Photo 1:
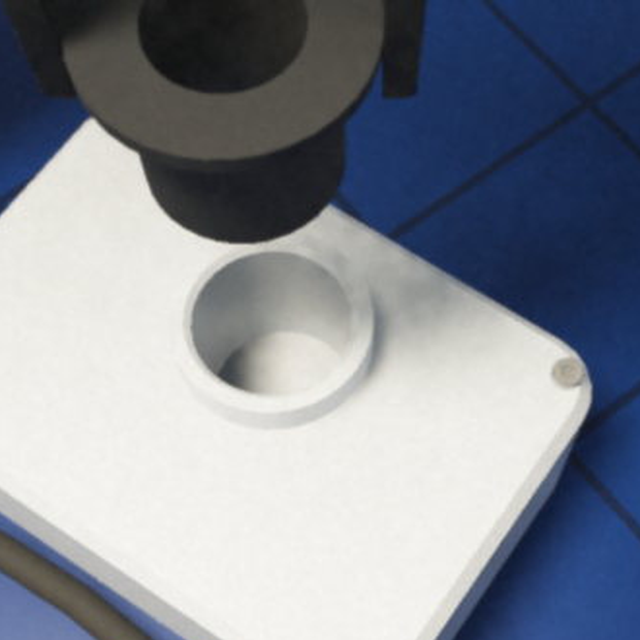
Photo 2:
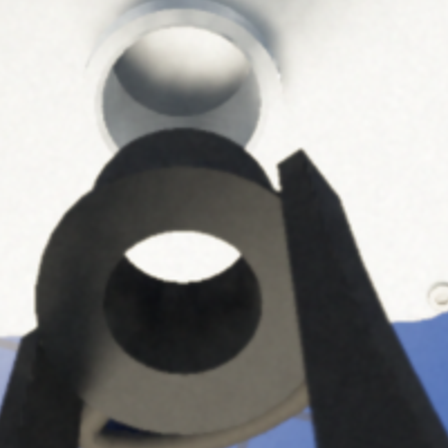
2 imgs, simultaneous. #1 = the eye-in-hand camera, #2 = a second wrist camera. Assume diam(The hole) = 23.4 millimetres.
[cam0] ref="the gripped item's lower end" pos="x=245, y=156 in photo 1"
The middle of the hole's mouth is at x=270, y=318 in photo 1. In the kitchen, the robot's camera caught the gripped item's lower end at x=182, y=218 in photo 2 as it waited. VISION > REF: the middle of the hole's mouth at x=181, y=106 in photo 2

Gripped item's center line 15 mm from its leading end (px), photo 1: x=229, y=64
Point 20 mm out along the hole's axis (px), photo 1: x=257, y=241
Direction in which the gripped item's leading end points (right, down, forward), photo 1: [0.00, 0.32, 0.95]
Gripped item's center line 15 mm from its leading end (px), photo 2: x=182, y=278
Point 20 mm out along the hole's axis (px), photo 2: x=181, y=160
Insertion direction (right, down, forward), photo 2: [0.00, -0.30, 0.95]
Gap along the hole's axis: 37.5 mm
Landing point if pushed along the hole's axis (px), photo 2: x=182, y=106
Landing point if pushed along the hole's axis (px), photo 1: x=271, y=318
